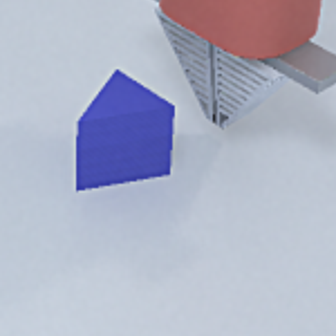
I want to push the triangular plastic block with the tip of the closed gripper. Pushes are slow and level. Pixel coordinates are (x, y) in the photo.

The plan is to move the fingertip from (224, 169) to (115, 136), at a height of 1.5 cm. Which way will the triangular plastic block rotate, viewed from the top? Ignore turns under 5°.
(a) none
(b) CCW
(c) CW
b
